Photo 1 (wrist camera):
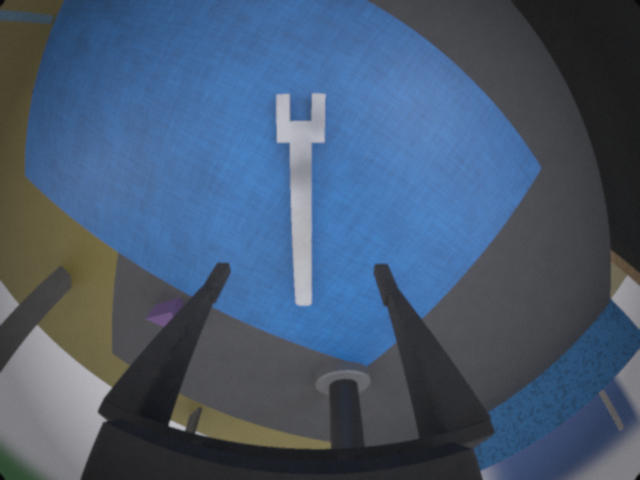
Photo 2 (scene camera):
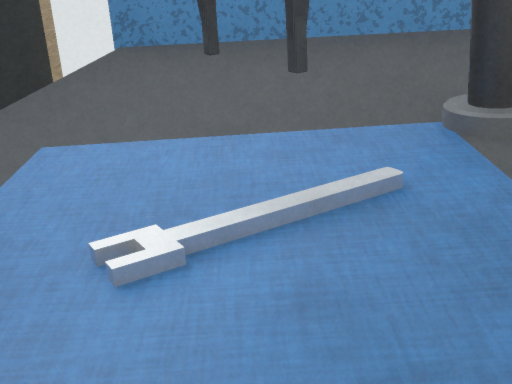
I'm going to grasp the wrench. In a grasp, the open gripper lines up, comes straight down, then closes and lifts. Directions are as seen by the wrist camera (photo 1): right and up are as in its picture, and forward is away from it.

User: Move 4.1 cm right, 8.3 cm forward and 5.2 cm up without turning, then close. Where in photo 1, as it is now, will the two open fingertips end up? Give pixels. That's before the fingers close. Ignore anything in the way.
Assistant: [304, 201] and [395, 203]

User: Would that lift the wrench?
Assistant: No

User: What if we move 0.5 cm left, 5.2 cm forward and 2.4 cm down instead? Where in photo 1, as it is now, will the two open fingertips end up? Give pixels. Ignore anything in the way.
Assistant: [248, 289] and [353, 291]

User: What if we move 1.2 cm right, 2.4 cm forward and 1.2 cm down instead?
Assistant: [258, 280] and [381, 281]

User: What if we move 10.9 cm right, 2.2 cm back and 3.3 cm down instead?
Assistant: [419, 330] and [525, 313]

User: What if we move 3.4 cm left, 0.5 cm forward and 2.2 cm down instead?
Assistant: [189, 297] and [316, 303]

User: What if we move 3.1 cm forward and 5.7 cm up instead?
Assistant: [246, 186] and [363, 186]

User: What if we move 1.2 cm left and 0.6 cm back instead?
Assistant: [209, 267] and [355, 270]

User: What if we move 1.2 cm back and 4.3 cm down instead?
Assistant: [228, 340] and [375, 343]

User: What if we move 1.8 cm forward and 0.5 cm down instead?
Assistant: [239, 271] and [367, 272]
